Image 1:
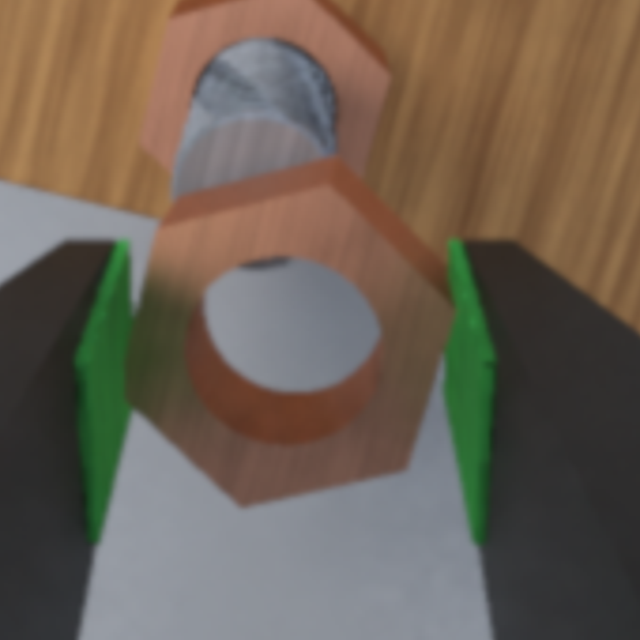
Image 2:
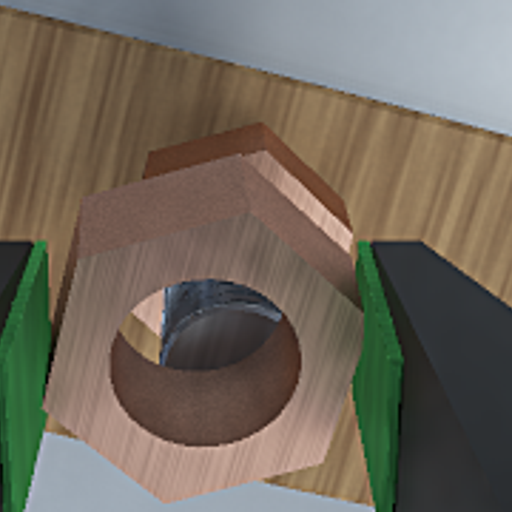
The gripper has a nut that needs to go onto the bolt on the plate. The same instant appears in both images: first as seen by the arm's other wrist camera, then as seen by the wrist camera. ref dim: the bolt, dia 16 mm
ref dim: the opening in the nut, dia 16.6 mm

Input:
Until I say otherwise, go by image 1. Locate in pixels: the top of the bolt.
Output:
(254, 194)
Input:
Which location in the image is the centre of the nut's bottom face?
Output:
(294, 307)
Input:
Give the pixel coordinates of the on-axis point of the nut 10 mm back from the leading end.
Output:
(286, 339)
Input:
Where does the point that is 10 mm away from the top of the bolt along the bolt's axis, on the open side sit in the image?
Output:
(250, 229)
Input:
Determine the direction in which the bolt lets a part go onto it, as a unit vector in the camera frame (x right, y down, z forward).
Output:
[0.00, -0.32, 0.95]
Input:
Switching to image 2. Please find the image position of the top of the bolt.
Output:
(236, 378)
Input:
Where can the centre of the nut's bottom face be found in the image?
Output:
(198, 295)
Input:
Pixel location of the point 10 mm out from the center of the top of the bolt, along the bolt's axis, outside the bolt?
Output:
(237, 423)
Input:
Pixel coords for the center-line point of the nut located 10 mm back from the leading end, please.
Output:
(203, 345)
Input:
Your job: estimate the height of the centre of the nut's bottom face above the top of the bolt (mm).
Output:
3.0 mm
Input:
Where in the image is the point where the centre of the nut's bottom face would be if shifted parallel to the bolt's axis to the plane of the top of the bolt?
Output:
(198, 284)
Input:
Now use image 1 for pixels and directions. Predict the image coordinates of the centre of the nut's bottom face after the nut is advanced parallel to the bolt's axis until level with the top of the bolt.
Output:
(294, 295)
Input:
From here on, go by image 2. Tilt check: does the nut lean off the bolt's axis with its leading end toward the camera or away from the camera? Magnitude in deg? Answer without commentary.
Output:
toward, 5.3°
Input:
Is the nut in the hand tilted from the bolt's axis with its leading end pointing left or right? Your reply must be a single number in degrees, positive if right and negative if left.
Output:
-3.4
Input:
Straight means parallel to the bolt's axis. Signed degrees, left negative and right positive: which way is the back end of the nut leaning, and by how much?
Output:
+3.4°
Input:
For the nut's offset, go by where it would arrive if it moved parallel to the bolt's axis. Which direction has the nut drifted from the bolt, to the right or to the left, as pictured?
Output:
It has drifted to the left.
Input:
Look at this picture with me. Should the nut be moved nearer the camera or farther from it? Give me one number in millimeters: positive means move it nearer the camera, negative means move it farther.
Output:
-9.9 mm
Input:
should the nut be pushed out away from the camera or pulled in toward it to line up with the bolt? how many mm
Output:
pushed out away from the camera, 9.9 mm
